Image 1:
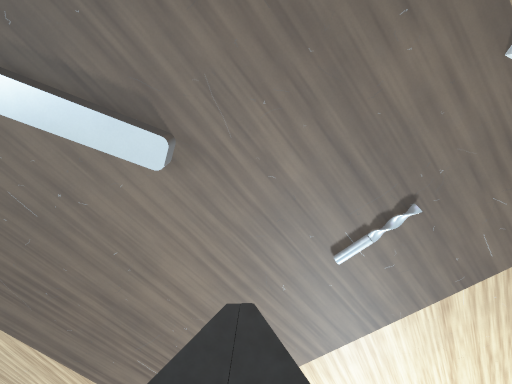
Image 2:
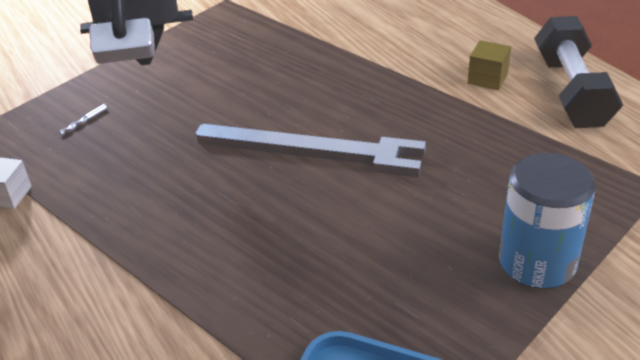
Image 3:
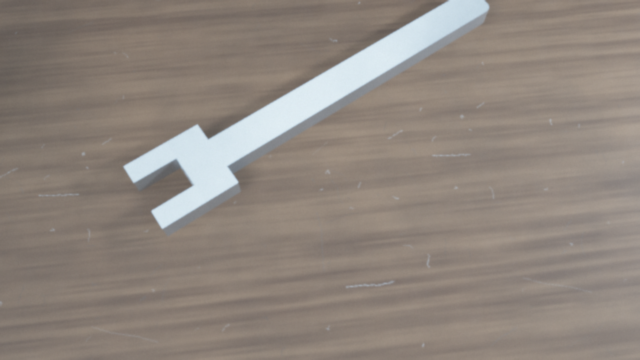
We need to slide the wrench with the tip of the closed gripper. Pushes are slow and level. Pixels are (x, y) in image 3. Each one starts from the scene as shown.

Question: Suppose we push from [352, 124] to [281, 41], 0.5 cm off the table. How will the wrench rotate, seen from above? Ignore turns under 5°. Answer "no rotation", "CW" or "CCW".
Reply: CCW

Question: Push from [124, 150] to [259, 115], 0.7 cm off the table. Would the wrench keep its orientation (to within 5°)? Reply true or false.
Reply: true

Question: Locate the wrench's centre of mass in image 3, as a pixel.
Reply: [311, 103]

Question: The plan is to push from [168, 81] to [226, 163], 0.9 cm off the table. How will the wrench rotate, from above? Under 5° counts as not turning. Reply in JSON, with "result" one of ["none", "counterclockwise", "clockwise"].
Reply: {"result": "counterclockwise"}

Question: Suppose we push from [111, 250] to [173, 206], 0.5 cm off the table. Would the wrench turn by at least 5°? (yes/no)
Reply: no

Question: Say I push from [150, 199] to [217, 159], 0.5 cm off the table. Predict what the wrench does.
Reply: It slides along with almost no turn.

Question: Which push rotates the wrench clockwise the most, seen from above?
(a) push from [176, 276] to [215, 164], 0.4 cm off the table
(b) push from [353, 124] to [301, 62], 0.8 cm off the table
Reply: (a)
